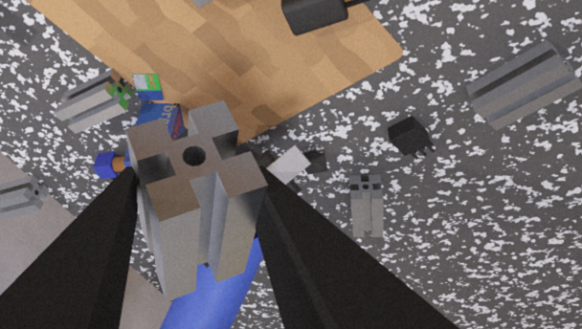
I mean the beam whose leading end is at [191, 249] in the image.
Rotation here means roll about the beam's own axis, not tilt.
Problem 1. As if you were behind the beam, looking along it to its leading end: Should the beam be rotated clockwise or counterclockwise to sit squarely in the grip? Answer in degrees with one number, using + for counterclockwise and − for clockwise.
-20

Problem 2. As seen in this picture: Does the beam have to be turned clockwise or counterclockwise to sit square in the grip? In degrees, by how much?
clockwise, 20°

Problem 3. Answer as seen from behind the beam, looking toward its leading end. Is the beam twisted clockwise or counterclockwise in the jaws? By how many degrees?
counterclockwise, 20°
